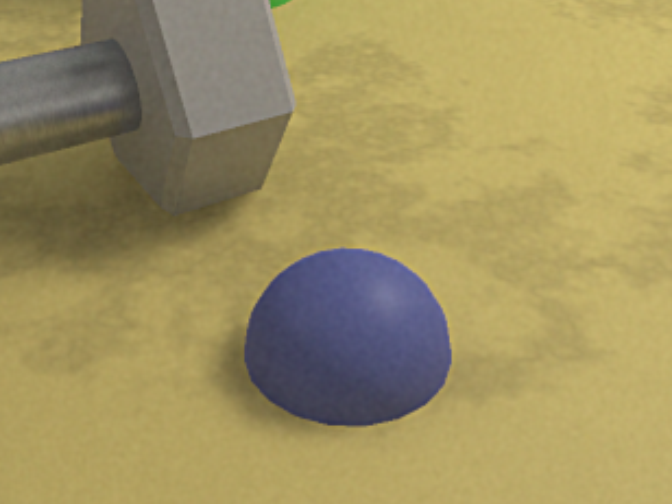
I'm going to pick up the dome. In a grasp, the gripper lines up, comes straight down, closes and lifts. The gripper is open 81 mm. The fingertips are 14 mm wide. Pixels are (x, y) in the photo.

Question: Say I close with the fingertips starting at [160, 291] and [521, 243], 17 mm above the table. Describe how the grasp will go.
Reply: It slips out of the fingers as they lift.
